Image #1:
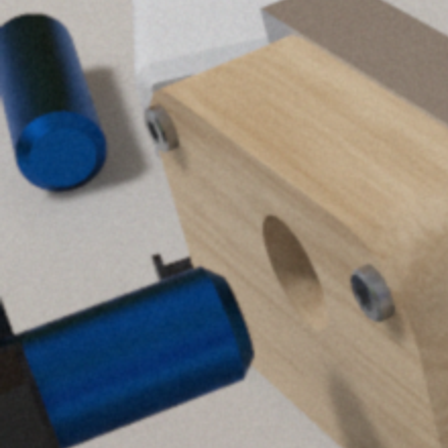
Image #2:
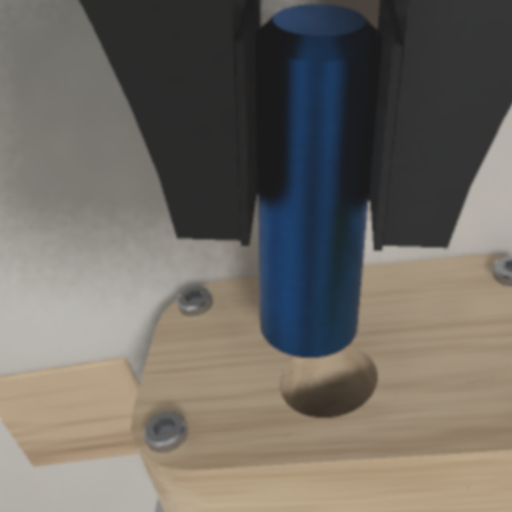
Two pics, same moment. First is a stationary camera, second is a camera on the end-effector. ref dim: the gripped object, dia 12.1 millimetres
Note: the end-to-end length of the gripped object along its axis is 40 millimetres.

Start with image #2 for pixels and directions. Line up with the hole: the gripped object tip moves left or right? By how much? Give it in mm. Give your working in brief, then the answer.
Tip at (308, 333), hole at (328, 379)
Gap along the axis ≈ 7.4 mm
Pushed straight in, it lands at (316, 375)
Its miss has a component of 10.8 px left
Scale that way ≈ 7.71 px/mm
Offset = 10.8 / 7.71 = 1.4 mm
So: Right, 1.4 mm
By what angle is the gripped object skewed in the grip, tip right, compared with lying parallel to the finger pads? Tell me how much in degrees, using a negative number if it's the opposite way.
0
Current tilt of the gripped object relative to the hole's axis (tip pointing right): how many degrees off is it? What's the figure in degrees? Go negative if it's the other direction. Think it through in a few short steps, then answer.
Tip at (308, 333)
30 mm back along its center line: (316, 114)
If it were straight, that would be at (266, 117)
The difference has a component of 49.5 px right
At about 9.84 px/mm, that's 49.5 / 9.84 = 5.0 mm
Its rear end leans asin(5.0 / 30) = 10° that way, so its tip points left
So: -10
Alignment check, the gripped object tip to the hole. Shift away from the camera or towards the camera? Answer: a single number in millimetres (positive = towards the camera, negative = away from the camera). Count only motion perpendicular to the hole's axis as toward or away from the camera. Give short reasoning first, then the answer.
Image #2: tip at (308, 333), hole at (328, 379)
Image #1: tip at (238, 317), hole at (294, 272)
Let g be the gap along the axis, d the offset away from image #2's camera, and s the offset to the right in image #2
s ≈ -1.4 mm
In image #2 it looks 5.9 mm out along the axis: 0.69 g + 0.72 d + 0.01 s = 5.9
In image #1 it looks 1.6 mm across the axis (down is positive): 0.91 d - 0.41 s = 1.6
Solving: g = 7.4 mm, d = 1.1 mm
So: 1.1
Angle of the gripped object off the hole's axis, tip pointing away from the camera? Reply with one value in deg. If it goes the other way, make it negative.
1
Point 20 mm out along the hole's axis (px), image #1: (113, 359)
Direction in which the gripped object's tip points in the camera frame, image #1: [0.88, -0.33, 0.34]
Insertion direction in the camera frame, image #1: [0.79, -0.39, 0.47]
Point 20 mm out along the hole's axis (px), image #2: (305, 256)
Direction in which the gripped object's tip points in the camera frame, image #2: [-0.01, 0.82, 0.57]
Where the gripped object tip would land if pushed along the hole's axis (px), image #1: (303, 285)
